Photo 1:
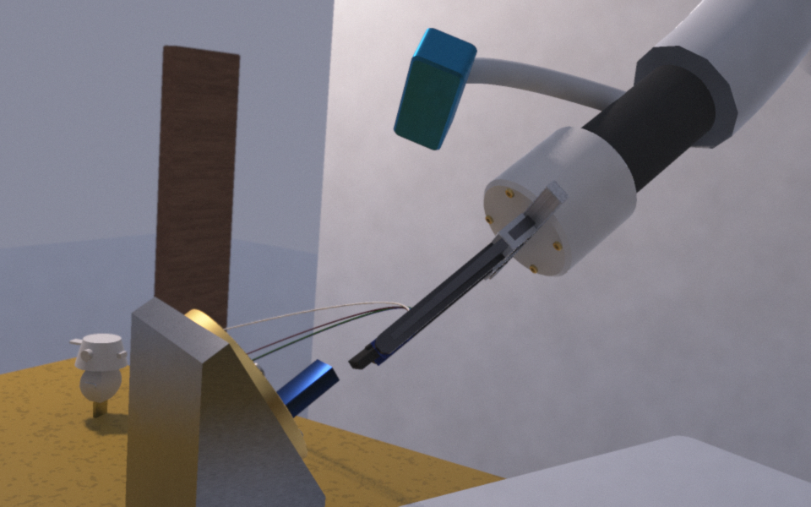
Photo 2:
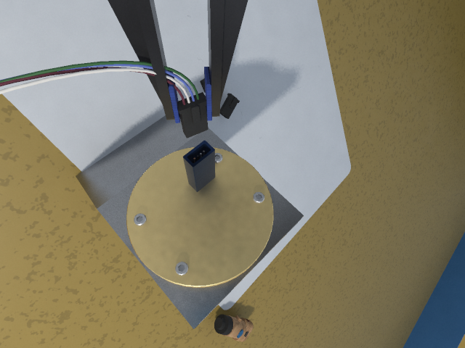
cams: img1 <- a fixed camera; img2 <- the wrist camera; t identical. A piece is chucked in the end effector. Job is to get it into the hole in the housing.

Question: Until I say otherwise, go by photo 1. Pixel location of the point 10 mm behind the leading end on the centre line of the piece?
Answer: x=371, y=352
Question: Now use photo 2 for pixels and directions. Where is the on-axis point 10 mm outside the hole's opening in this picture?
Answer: x=197, y=142
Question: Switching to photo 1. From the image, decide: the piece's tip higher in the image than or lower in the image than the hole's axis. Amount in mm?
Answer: Lower, 6.1 mm
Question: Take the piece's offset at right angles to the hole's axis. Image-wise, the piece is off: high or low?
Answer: Low
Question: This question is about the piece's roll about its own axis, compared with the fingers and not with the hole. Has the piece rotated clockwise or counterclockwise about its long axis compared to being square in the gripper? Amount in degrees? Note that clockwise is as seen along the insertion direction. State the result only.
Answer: Counterclockwise, 20.5 deg
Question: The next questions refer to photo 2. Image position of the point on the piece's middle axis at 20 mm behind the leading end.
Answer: x=191, y=101
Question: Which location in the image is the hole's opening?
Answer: x=199, y=153
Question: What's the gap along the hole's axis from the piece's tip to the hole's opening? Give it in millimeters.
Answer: 10.6 mm
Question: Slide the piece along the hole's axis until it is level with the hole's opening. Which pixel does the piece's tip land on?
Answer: x=197, y=142
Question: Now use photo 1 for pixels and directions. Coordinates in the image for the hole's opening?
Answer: x=328, y=369
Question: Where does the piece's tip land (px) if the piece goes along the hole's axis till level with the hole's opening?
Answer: x=336, y=380
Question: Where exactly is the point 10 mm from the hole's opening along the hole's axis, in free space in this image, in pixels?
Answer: x=345, y=356
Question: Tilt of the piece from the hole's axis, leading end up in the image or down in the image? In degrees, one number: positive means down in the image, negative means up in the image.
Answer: -1.7
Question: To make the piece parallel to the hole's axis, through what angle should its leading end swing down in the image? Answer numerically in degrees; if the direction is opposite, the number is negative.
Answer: 1.7
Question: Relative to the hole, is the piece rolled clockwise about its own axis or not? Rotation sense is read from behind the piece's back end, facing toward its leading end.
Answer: Yes
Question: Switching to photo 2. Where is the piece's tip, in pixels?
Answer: x=195, y=130
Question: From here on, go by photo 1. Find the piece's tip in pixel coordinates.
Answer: x=354, y=365
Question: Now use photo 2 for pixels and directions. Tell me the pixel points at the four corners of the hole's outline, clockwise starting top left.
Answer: x=186, y=156, x=204, y=143, x=211, y=149, x=193, y=163
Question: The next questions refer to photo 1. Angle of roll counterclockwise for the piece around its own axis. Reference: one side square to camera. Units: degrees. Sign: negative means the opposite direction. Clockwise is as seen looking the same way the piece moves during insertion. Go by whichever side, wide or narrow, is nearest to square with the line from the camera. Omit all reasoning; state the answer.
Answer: 15.6
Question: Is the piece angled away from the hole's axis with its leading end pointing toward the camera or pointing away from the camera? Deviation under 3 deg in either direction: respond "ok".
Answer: ok
